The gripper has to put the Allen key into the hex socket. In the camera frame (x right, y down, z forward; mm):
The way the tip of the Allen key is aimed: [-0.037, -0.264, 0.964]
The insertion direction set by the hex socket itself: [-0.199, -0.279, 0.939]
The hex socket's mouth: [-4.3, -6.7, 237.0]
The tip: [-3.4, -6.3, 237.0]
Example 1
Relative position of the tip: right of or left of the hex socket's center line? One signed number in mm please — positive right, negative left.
+0.9

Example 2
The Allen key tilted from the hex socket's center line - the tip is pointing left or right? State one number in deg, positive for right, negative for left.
+9

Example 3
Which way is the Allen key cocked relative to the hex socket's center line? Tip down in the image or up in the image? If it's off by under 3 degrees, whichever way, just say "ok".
ok

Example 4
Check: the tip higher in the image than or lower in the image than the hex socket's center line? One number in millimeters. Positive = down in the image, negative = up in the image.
+0.4
